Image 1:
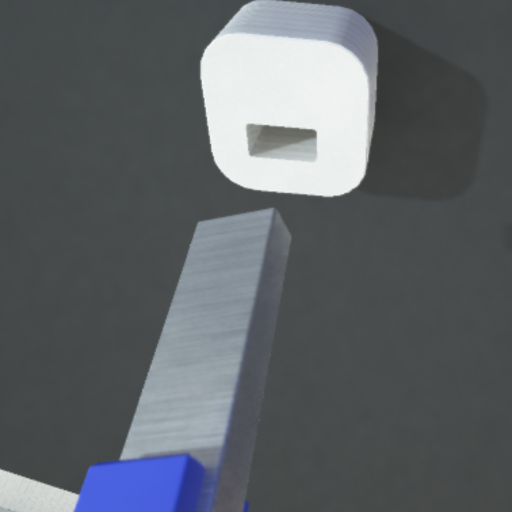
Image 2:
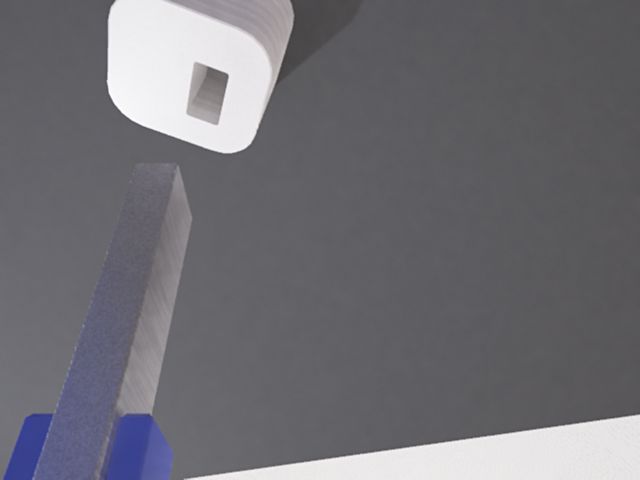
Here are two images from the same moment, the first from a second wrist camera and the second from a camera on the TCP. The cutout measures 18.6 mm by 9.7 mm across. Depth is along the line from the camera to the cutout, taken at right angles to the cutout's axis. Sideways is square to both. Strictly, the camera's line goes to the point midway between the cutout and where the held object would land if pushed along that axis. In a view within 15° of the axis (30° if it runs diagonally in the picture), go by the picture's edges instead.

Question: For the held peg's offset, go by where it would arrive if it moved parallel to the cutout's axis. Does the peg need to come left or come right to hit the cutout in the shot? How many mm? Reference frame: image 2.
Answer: Left, 1.8 mm

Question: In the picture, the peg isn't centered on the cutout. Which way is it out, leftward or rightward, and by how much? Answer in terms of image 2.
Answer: Rightward, 1.8 mm

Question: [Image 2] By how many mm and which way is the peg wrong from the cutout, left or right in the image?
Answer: 1.8 mm right

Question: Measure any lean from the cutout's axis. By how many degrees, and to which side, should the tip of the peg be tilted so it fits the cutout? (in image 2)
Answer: 8° to the right

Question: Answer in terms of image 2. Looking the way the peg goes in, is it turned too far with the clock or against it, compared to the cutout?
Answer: Against it
